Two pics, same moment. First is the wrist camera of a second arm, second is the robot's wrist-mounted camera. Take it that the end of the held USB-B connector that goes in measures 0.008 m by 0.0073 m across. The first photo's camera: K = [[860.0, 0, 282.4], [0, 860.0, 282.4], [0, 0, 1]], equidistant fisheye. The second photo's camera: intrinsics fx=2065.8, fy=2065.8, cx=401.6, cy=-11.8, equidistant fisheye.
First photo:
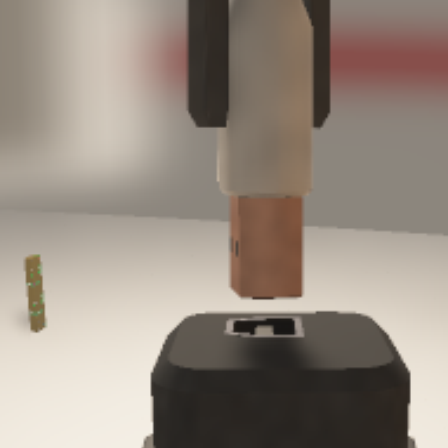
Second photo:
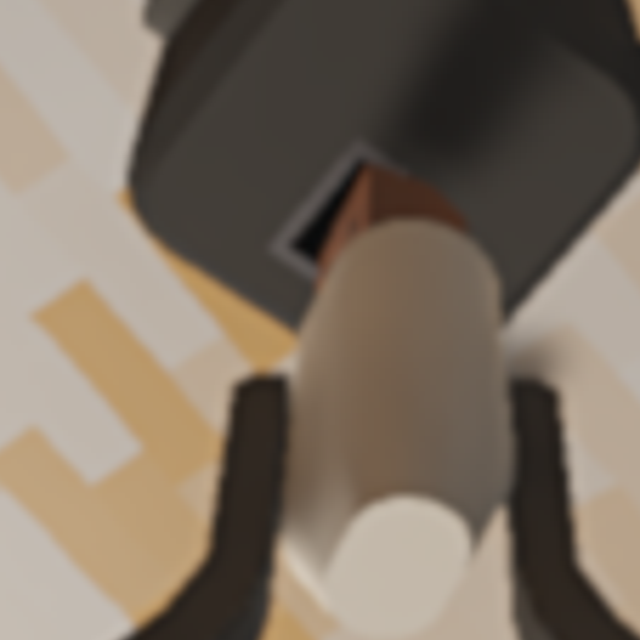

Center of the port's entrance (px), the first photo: (264, 327)
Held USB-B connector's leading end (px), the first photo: (264, 292)
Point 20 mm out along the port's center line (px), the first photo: (263, 166)
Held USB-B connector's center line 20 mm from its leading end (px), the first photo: (264, 124)
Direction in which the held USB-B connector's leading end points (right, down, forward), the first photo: [0.00, 0.98, 0.19]
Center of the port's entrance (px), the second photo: (369, 233)
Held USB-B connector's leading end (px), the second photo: (396, 231)
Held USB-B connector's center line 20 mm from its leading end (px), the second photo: (396, 390)
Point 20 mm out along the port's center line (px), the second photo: (364, 384)
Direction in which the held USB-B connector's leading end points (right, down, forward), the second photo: [0.00, -0.34, 0.94]
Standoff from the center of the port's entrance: 5.0 mm
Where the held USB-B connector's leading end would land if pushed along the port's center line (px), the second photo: (396, 198)
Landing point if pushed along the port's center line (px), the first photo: (264, 333)

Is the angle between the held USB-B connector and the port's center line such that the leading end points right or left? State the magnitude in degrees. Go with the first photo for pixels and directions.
0 deg

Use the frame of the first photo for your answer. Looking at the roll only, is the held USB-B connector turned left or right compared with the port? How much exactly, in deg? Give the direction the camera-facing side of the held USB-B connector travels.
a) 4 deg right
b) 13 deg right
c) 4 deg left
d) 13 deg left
b

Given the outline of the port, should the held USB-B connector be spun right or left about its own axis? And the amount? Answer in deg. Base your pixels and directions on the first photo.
13 deg left

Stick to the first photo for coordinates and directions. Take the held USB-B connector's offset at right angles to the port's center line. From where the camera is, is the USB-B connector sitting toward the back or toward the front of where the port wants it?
front
